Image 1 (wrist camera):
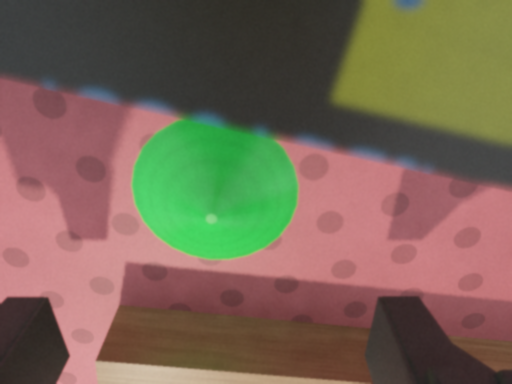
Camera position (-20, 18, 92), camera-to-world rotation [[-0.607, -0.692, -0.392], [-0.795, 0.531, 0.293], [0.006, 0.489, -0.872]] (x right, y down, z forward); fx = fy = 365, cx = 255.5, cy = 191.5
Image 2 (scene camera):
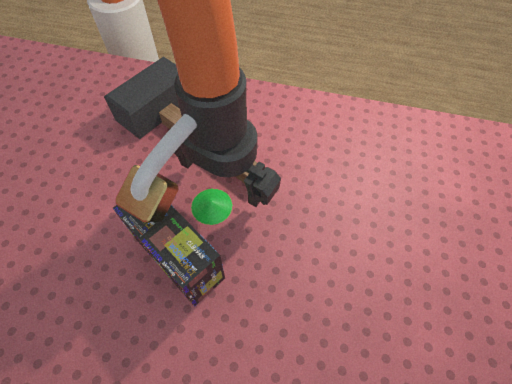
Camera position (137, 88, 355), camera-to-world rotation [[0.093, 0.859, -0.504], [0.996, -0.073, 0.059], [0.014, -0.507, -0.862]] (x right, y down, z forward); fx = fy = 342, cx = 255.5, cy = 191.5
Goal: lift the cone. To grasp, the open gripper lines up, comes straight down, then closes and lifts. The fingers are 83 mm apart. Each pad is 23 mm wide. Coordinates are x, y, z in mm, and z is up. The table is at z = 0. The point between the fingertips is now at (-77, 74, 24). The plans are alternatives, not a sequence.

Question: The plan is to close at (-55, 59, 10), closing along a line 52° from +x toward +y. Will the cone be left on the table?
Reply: Yes.

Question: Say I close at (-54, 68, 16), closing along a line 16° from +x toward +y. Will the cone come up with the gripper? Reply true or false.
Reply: false

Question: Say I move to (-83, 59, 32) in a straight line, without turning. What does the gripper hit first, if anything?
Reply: Nothing

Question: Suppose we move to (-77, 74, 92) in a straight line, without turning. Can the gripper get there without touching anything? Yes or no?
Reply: Yes

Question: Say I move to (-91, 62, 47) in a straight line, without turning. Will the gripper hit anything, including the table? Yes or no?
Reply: No
